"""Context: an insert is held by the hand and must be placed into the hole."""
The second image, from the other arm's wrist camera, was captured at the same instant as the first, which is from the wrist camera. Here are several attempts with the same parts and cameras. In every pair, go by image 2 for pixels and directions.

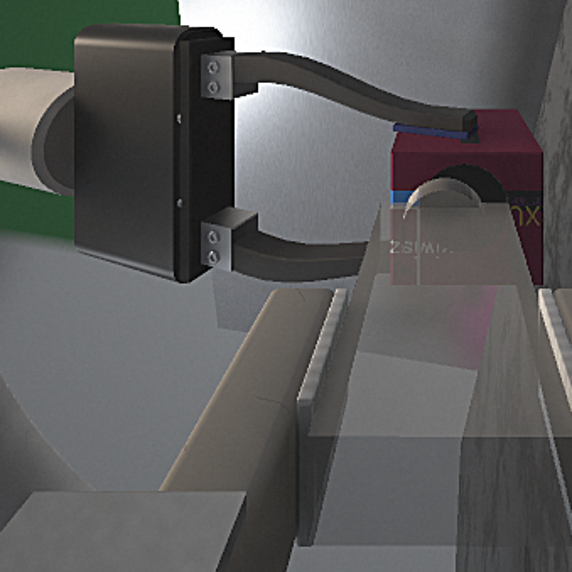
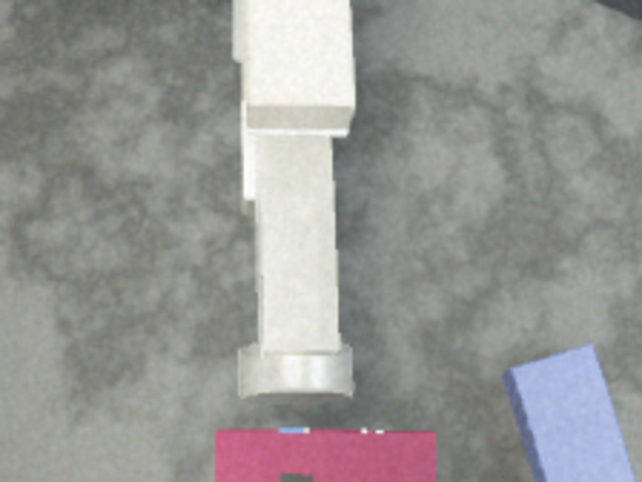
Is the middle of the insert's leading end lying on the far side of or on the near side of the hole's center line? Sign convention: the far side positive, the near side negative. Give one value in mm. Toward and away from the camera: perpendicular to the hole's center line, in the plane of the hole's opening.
-6.0

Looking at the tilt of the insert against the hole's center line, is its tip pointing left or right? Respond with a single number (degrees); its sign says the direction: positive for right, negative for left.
+0.7

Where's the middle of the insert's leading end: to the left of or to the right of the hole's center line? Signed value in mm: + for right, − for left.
-0.8

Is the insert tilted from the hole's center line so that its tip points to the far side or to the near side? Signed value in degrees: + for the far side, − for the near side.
+0.3

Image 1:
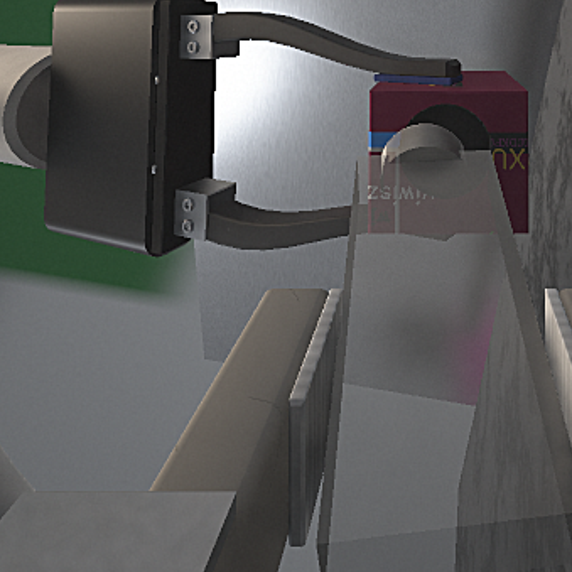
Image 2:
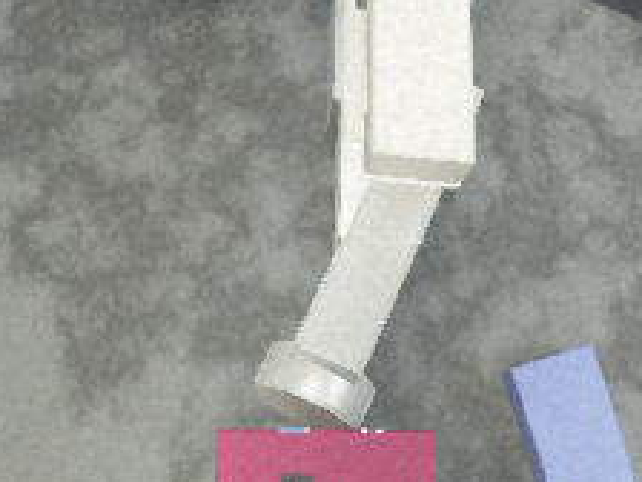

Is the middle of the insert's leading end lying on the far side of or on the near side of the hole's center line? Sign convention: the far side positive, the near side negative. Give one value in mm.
-6.2

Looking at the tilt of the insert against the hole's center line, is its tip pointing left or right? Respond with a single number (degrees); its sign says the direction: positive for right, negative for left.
-24.3

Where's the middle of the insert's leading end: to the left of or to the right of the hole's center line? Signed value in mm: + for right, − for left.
+0.6

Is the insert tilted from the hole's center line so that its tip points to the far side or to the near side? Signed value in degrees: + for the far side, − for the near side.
-8.0

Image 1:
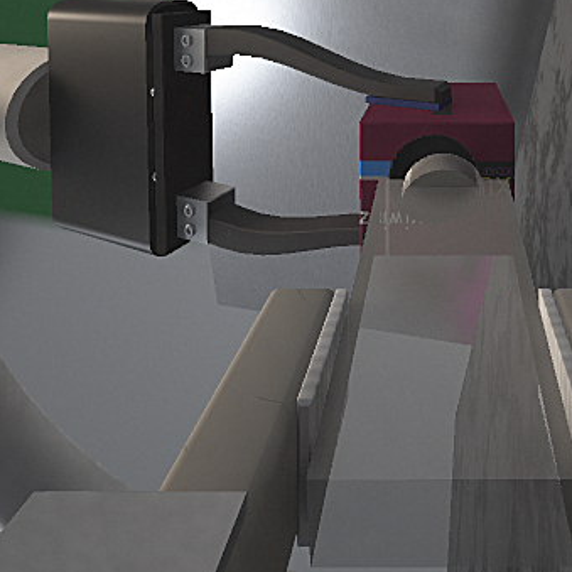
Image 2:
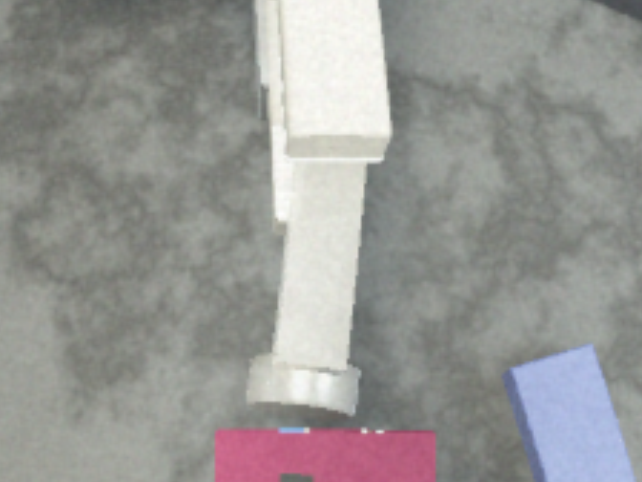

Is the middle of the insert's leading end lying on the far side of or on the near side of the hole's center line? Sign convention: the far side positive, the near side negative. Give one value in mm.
+2.7

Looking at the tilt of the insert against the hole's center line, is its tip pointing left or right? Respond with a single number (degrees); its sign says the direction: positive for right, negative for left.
-6.9

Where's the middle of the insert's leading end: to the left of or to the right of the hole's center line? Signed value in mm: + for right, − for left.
0.0

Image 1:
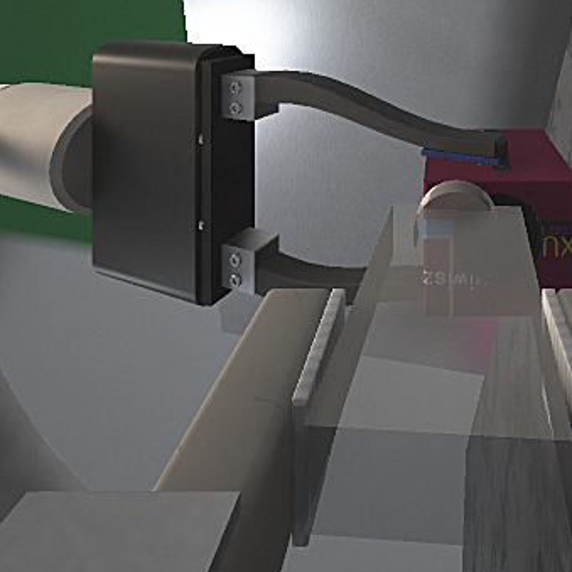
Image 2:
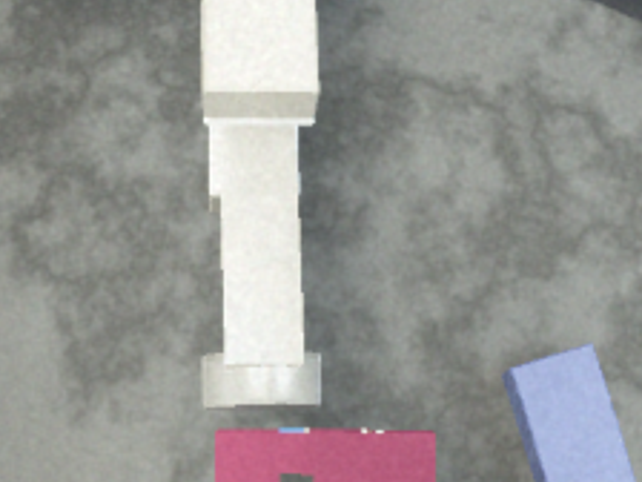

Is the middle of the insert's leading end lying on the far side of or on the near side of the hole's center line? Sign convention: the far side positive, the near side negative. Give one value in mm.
-12.6

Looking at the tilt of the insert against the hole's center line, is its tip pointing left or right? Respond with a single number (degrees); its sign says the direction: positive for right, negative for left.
+1.3

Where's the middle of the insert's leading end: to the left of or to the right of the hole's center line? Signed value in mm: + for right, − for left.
-7.5

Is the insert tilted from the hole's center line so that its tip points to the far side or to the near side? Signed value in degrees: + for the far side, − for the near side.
+3.8

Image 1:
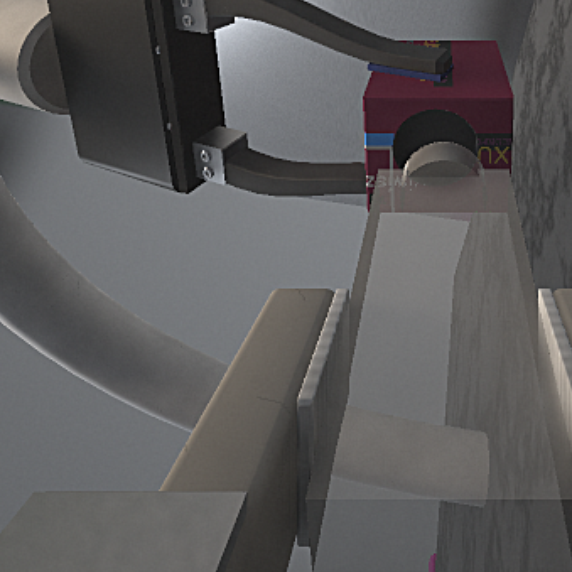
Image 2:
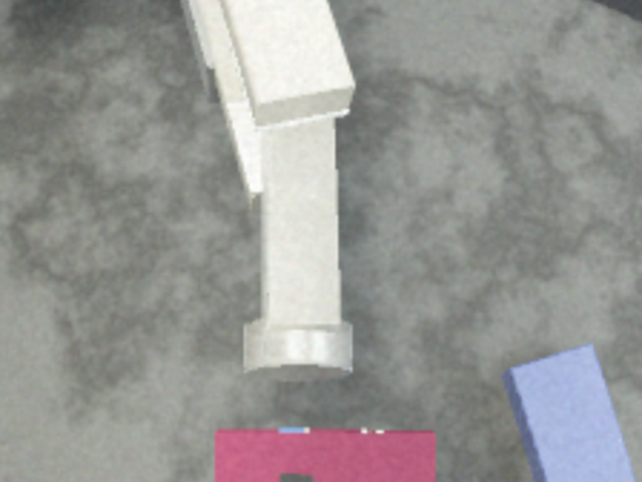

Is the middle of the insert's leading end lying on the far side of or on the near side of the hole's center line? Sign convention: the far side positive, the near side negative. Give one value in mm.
+2.5

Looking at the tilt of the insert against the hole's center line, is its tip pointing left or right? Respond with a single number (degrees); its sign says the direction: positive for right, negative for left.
0.0

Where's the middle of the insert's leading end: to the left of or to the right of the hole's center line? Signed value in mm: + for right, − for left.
-0.3

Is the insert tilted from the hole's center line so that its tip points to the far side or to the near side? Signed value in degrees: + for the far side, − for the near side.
0.0
